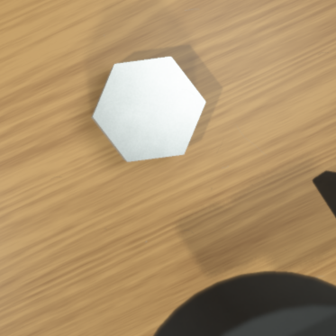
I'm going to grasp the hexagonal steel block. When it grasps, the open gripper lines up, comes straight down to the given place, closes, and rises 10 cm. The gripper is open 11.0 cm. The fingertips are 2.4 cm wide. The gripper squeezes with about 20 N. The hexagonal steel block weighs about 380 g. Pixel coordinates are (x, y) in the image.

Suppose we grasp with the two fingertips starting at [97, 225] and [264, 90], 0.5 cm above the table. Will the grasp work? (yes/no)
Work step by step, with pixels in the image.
Way in: clear.
The fingers overlap it by 1.9 cm from their tips.
They meet a corner or a slope.
That's too steep for friction to hold.
Answer: no
